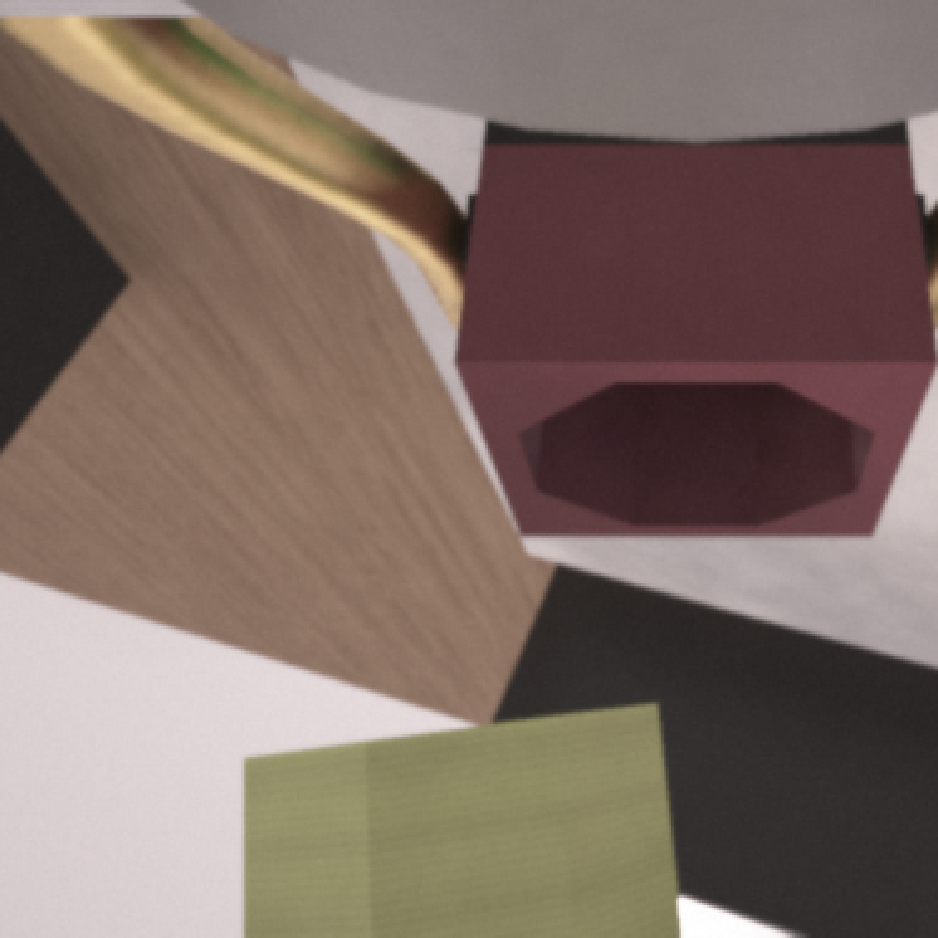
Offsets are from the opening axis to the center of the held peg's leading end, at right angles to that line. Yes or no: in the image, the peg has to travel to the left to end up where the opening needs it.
No
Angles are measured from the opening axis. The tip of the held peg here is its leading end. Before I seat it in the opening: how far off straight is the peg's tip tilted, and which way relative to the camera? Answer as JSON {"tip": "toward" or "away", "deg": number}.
{"tip": "toward", "deg": 12}
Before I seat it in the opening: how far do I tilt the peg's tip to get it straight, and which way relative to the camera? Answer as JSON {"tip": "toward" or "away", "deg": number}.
{"tip": "away", "deg": 12}
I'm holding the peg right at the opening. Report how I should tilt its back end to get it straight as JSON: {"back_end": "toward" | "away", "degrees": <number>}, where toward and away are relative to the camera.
{"back_end": "toward", "degrees": 12}
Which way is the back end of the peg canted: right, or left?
It's canted right.
